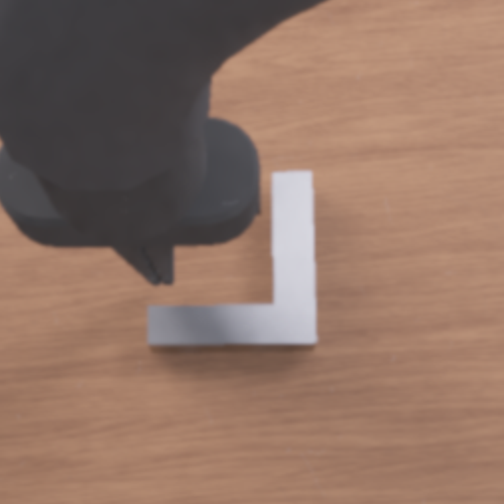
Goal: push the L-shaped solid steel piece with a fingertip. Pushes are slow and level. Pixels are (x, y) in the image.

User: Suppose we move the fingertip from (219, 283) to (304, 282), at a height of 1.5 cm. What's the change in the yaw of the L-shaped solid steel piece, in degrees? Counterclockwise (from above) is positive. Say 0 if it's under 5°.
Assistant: 0
